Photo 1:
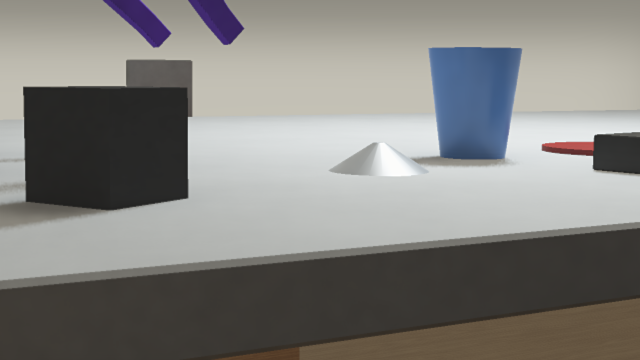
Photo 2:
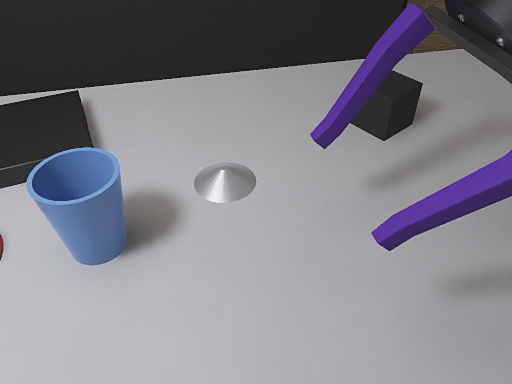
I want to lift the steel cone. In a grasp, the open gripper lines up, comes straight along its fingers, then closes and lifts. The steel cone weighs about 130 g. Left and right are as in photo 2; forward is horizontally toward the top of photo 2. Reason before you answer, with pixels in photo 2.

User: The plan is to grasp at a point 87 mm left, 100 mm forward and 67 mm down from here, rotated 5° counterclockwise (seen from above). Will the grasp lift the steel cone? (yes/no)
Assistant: Open fingertips: (211, 143) and (241, 202)
Their height above the table: 9 mm
Way in: clear.
The fingers overlap it by 9 mm from their tips.
They meet a corner or a slope.
That's too steep for friction to hold.
Answer: no
